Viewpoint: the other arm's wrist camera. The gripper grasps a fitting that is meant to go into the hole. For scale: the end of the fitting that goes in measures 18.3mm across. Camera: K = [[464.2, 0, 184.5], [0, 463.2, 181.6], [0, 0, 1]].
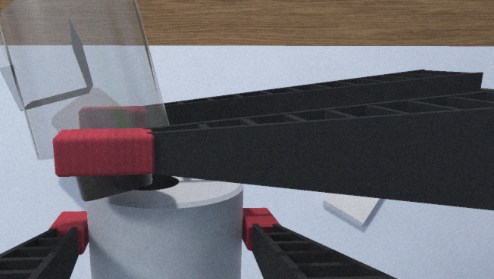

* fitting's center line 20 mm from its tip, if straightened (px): [114, 112]
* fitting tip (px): [118, 192]
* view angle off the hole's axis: 75 degrees
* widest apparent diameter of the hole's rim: 62 px
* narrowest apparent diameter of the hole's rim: 16 px
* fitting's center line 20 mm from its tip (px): [96, 114]

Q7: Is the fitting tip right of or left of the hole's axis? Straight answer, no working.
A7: left

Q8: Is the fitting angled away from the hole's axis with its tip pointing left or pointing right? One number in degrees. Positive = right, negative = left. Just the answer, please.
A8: 13

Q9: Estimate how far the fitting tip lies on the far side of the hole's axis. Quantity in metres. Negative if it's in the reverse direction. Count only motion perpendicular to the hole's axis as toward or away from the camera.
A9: -0.0234

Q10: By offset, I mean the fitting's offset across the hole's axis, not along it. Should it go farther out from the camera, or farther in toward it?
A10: Farther out from the camera, 23.4 mm.
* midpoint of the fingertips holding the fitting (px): [71, 134]
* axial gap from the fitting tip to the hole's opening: 0.0040 m
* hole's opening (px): [148, 181]
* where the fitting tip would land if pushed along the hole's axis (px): [118, 207]

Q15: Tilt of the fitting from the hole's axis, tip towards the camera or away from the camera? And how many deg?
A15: towards, 13 degrees
